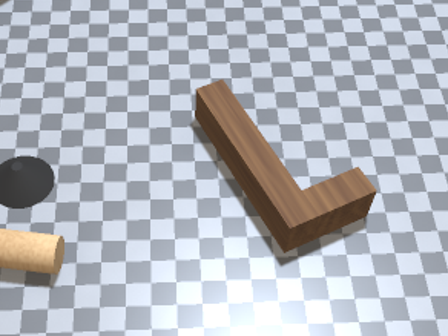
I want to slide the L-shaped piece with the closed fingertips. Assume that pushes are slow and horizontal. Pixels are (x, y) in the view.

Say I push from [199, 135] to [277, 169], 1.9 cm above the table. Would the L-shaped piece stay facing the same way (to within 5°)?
No
